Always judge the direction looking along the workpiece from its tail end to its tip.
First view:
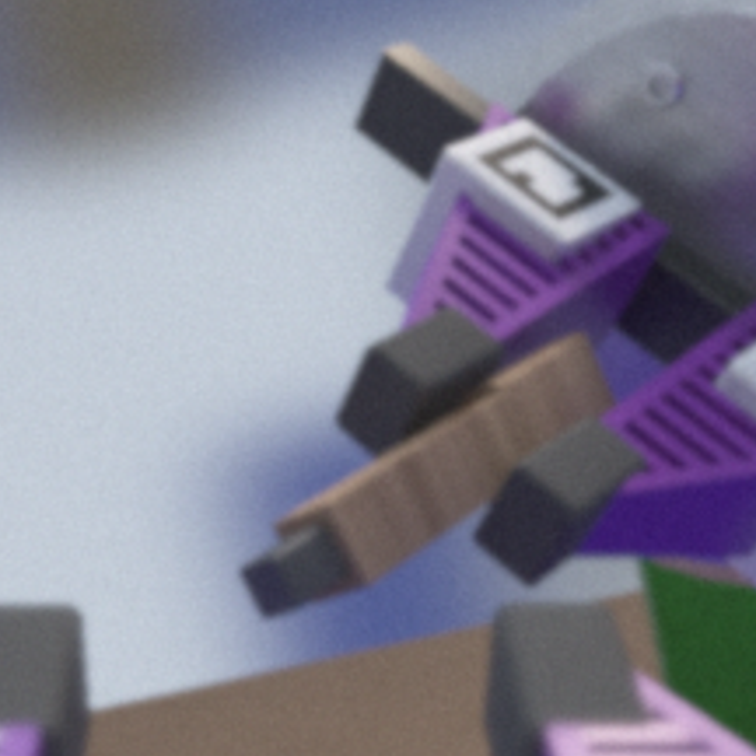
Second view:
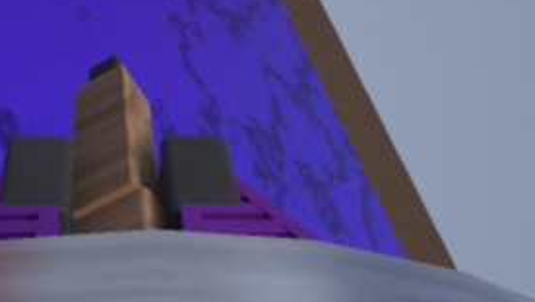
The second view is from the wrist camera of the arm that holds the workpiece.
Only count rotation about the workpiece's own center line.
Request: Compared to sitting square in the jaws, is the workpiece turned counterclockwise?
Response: yes

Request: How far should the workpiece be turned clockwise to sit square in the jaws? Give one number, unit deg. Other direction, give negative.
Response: 32
